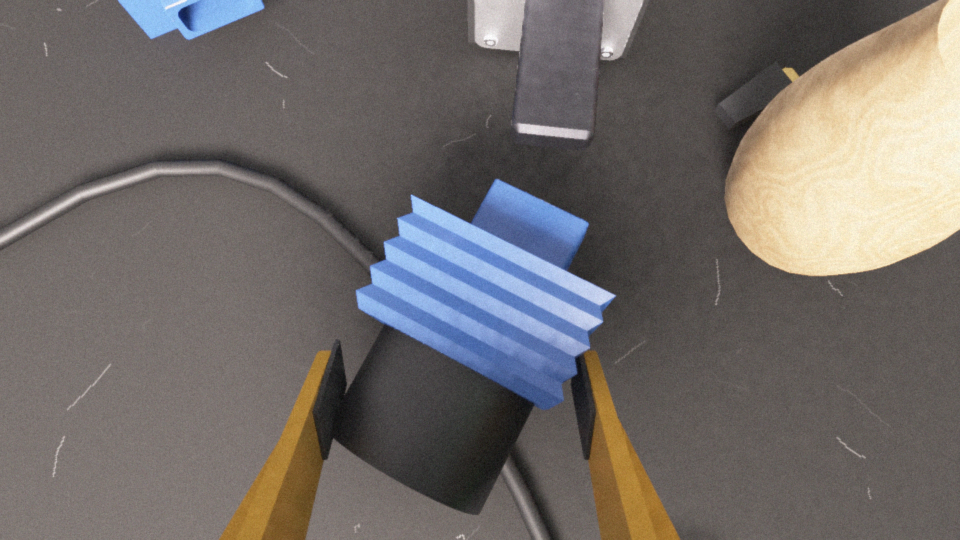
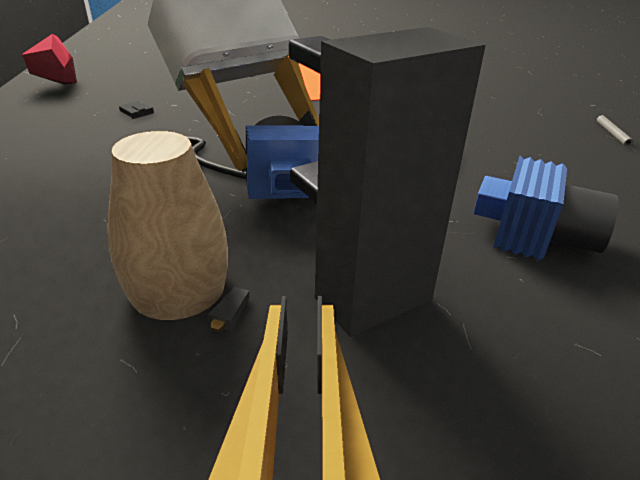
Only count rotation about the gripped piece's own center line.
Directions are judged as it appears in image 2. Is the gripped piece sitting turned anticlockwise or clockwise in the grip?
clockwise

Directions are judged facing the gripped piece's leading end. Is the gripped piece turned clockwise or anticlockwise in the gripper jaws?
clockwise

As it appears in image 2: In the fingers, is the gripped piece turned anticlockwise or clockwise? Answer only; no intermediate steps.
clockwise
